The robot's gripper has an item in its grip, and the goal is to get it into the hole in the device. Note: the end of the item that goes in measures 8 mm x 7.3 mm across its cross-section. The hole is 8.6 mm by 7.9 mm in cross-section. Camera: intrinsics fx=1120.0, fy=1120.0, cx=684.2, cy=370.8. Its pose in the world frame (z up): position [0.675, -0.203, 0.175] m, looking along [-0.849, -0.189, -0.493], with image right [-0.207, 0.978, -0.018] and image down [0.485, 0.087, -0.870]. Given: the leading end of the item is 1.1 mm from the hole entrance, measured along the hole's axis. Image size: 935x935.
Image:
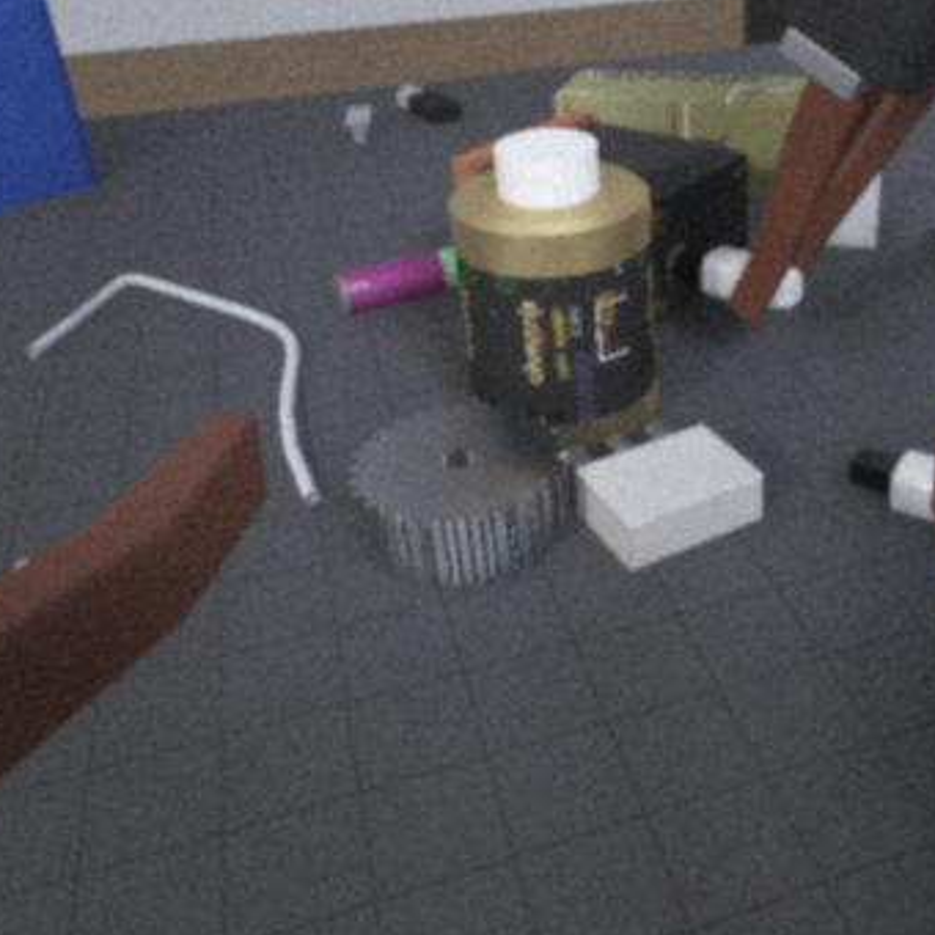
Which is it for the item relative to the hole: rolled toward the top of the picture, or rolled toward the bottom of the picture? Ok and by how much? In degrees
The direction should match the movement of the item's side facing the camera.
Hard to tell from this view: probably between 33.0° up and 14.0° down. A closer look or another angle would help.

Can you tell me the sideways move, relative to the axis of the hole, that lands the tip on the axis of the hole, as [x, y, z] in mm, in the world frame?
[0.0, 0.0, -0.2]

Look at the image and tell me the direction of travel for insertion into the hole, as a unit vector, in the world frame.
[-0.38, -0.93, 0.00]

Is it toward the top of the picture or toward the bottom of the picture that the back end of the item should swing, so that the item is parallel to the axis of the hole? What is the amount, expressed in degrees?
0.2° down

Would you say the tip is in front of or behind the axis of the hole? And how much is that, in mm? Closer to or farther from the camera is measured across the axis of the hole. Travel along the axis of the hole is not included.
0.1 mm in front

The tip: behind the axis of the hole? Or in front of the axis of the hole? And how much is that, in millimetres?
0.1 mm in front

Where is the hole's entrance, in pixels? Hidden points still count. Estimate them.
[677, 261]

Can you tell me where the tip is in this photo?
[680, 261]

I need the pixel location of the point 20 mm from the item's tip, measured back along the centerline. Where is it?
[735, 275]

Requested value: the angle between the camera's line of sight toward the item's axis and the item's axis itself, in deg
59.0

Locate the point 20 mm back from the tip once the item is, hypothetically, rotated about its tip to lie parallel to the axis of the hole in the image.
[735, 276]

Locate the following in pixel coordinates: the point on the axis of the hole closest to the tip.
[680, 262]

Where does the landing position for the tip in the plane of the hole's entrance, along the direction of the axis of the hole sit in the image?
[677, 260]
